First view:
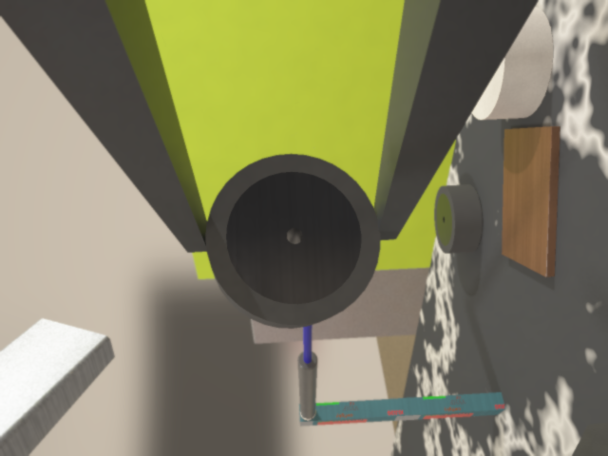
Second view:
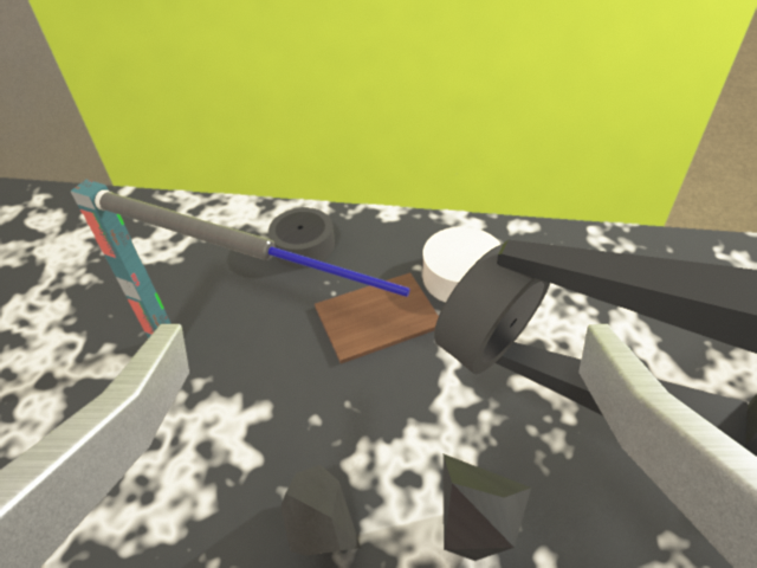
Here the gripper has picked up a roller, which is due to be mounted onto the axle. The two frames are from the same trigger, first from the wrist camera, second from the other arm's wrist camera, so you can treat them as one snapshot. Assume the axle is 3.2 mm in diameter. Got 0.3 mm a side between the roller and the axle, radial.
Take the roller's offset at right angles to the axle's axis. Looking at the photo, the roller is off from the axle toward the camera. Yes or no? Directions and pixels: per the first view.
No
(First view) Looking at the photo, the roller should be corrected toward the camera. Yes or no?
Yes
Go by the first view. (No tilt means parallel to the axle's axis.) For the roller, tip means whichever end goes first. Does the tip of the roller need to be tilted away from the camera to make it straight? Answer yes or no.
no
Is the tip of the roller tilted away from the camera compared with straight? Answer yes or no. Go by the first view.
yes
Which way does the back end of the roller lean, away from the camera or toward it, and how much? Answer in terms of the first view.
Toward the camera, 19.4 degrees.
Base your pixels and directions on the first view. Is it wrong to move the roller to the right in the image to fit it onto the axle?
No
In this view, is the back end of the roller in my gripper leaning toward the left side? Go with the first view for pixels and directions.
No
